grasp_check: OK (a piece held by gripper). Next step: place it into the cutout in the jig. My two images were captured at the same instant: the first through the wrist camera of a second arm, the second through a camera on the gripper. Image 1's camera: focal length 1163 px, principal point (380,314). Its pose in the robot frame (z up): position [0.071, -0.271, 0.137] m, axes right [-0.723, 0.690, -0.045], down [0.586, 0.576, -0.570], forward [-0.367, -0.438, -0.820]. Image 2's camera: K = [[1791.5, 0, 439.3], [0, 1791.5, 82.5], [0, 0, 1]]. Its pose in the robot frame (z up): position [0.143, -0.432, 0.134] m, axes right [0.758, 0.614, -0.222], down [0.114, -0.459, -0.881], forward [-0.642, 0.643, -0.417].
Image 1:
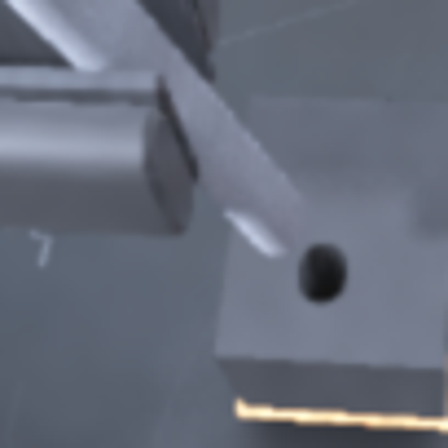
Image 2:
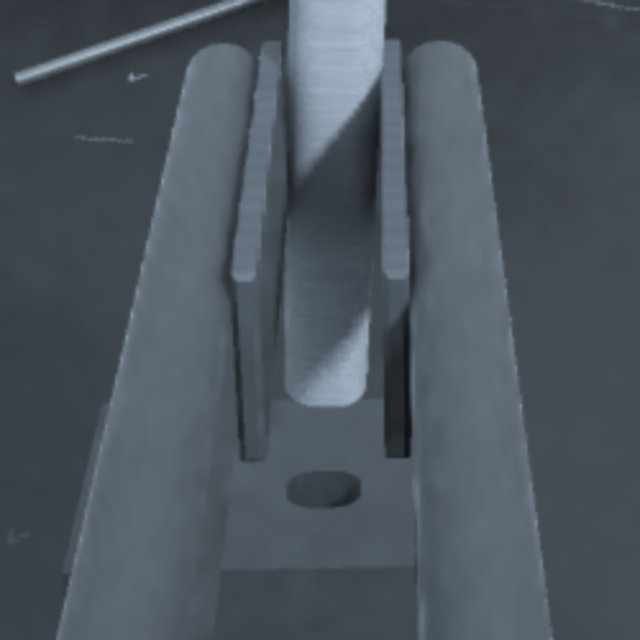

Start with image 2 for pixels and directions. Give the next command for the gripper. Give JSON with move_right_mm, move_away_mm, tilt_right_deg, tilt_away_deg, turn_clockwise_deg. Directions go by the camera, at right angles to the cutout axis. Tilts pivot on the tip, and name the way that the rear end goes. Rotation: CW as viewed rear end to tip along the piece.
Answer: {"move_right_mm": -0.5, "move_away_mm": 2.9, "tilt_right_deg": -2, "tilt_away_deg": 13, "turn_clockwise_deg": 0}
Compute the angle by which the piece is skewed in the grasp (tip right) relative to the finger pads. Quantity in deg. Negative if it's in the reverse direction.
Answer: -3
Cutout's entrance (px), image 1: (322,273)
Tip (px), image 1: (281,222)
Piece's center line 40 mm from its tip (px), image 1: (95,21)
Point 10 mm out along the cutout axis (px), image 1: (312,237)
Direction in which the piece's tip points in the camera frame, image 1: [0.30, 0.33, 0.90]
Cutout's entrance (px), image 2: (323,489)
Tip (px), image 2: (325,383)
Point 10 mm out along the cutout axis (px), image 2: (321,407)
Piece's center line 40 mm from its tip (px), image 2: (335,55)
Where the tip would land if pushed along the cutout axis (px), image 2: (329,507)
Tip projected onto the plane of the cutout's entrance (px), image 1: (298,276)
